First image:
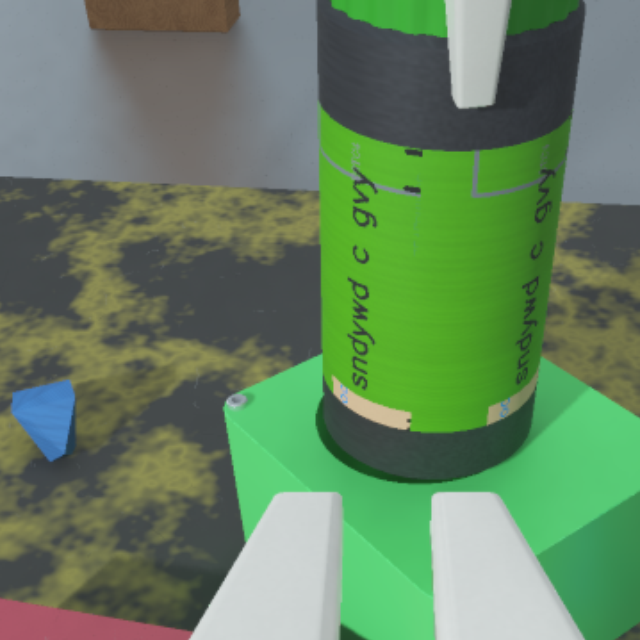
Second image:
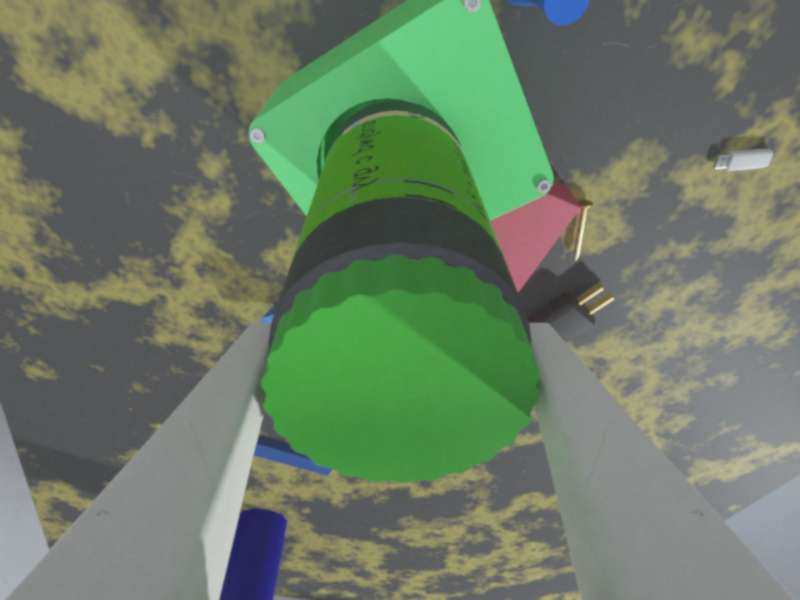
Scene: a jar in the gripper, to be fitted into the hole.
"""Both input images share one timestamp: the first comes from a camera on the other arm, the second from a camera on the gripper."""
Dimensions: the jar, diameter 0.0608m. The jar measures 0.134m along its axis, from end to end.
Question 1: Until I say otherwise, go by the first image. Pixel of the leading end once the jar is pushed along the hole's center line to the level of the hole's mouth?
(427, 420)
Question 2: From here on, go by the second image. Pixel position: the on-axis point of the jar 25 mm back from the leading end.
(396, 194)
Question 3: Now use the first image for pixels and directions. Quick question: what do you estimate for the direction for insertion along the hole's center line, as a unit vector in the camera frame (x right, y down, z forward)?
[0.04, 0.78, 0.63]
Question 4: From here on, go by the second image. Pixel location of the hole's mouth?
(387, 172)
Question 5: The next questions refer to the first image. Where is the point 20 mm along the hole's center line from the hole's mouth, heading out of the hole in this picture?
(420, 357)
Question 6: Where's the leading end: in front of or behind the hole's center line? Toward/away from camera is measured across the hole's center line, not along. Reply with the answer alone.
In front
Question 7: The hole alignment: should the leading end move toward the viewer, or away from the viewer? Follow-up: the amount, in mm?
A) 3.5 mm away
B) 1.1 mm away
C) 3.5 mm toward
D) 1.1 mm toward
A
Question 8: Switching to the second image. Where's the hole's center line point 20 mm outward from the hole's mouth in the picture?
(386, 192)
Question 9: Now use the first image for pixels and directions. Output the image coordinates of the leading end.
(427, 415)
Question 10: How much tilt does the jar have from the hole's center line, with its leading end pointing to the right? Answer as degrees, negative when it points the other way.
-4
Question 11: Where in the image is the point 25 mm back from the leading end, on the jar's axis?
(431, 344)
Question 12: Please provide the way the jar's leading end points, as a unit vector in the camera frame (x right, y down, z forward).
[-0.02, 0.77, 0.63]
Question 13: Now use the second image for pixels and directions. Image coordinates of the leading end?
(395, 172)
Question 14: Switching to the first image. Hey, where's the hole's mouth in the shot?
(422, 413)
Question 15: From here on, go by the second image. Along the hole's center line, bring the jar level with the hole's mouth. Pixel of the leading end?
(395, 170)
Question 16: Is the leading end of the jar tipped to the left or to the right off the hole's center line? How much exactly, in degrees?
1° left
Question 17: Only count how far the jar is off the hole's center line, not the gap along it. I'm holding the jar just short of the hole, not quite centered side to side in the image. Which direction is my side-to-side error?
Rightward.
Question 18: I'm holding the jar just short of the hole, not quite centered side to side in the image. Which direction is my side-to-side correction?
Leftward.
